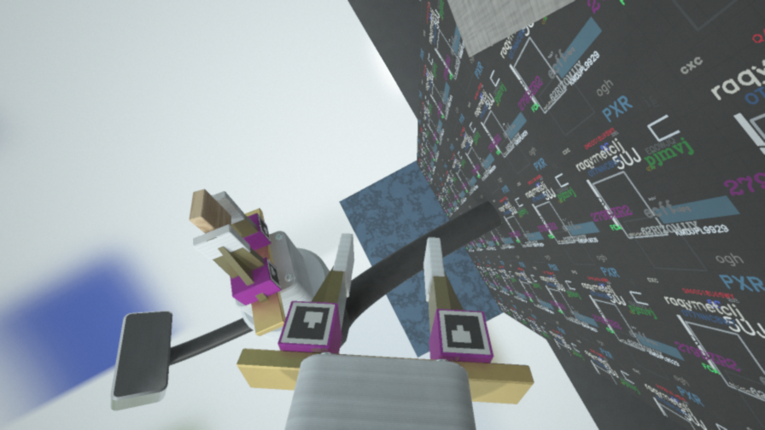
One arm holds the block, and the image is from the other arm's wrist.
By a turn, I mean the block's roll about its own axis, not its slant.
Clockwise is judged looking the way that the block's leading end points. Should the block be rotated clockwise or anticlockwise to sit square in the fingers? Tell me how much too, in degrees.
clockwise, 8 degrees
